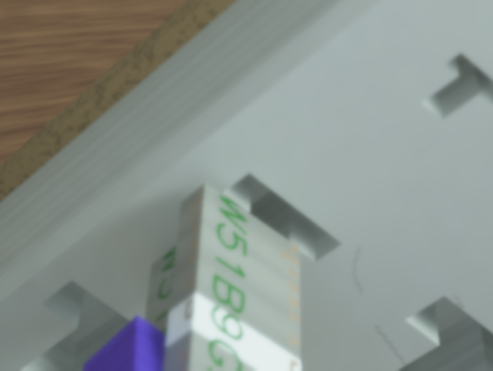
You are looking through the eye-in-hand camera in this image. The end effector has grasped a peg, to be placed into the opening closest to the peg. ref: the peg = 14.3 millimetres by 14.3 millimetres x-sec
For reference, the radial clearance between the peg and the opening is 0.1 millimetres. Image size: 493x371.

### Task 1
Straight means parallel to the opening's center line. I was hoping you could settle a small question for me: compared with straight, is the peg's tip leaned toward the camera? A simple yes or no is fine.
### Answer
Yes
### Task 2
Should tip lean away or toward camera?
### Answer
away
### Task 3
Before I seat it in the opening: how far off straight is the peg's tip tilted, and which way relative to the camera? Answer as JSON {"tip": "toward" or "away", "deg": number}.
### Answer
{"tip": "toward", "deg": 2}
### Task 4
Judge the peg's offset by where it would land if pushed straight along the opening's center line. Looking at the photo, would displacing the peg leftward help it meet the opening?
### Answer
No
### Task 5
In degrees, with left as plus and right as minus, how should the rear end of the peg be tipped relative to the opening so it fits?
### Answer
+2°
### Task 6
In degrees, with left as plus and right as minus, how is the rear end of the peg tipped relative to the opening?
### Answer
-2°
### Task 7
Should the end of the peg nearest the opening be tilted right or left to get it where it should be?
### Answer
right
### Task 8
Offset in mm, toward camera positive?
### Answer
-1.0 mm
